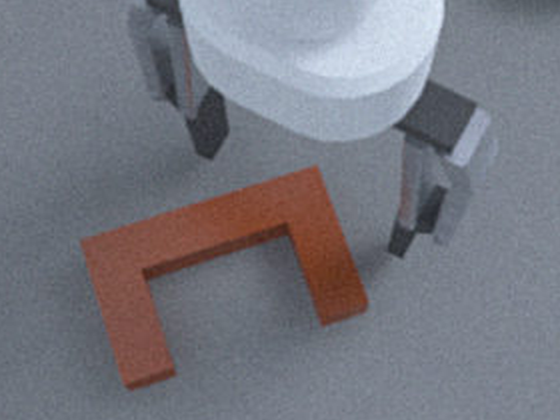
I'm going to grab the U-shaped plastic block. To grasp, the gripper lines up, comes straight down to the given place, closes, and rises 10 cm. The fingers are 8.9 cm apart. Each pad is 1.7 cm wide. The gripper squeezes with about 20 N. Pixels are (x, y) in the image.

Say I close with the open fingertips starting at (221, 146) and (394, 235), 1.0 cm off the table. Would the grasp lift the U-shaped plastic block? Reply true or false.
false
